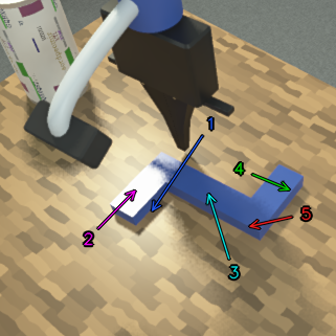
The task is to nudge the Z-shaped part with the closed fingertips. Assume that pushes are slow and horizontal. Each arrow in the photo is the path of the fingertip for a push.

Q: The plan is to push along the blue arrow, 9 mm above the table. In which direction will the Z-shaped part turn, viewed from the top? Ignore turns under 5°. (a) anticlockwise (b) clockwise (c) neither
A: a
